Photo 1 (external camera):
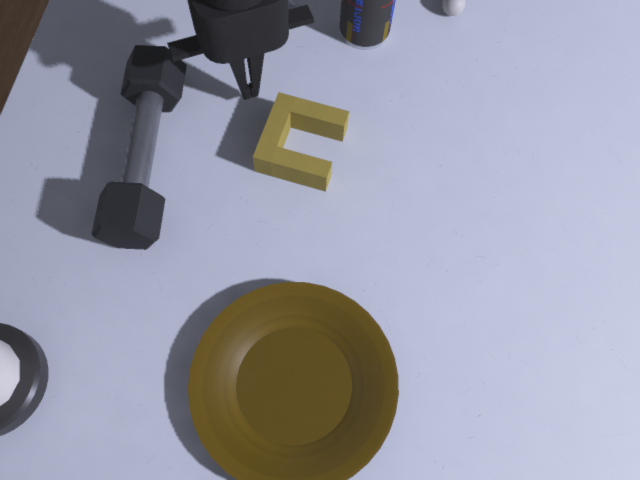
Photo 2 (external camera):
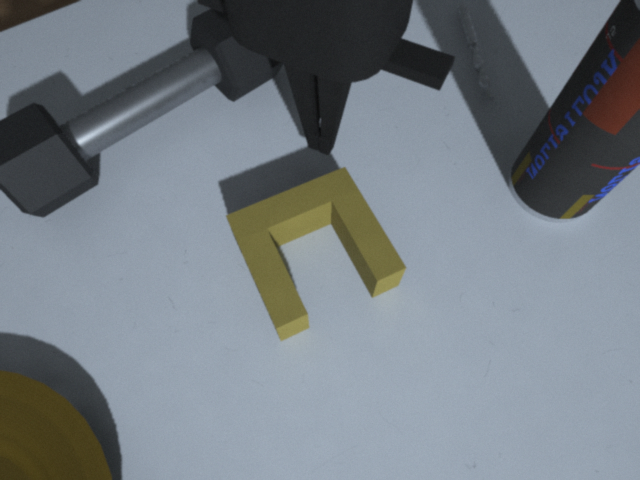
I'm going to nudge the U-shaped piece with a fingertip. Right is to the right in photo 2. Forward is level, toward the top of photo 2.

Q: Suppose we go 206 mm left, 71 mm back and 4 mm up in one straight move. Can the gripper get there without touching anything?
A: No
